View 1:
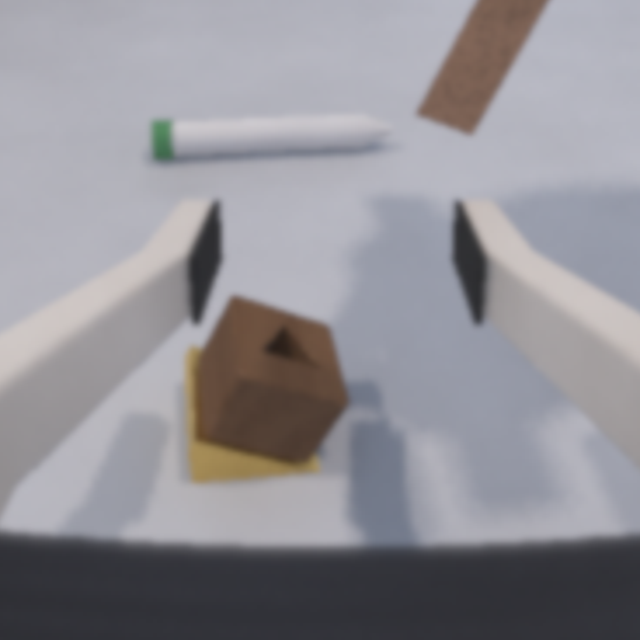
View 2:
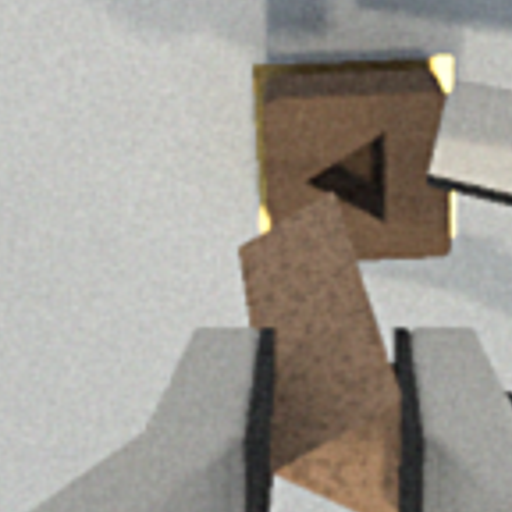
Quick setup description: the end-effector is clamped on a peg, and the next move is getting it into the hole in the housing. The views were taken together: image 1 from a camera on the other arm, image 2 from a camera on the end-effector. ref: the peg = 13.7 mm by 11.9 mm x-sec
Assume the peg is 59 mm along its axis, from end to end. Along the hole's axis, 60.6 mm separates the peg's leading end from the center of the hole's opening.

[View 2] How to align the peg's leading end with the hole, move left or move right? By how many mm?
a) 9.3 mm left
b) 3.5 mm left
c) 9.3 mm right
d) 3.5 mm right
c

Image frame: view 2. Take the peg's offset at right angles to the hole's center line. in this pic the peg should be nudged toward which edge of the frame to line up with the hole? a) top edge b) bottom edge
b

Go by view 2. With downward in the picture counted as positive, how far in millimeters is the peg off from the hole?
-6.2 mm

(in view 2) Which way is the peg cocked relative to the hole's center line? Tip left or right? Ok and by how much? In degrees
5 degrees left

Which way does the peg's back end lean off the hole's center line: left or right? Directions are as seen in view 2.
right

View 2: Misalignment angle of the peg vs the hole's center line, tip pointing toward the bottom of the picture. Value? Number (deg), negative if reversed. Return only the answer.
-5

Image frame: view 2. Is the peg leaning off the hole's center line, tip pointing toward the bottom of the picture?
no

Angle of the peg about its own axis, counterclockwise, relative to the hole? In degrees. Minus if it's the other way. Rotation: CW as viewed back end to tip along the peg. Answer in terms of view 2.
-2

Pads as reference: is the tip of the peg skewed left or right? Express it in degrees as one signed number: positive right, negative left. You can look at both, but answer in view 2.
-6
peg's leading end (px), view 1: [439, 116]
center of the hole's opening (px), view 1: [289, 347]
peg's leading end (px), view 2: [301, 245]
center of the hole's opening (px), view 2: [358, 179]
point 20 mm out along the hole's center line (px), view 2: [363, 211]
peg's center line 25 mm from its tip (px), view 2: [321, 324]
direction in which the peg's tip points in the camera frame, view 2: [-0.10, -0.44, 0.89]
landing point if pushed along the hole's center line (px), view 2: [300, 141]
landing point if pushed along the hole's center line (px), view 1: [308, 330]

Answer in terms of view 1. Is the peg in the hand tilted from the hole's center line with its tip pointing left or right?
right

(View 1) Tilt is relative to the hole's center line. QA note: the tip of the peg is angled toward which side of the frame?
Right

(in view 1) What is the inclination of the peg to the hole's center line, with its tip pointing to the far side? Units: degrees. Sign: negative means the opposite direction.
+6

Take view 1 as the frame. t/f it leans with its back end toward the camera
true
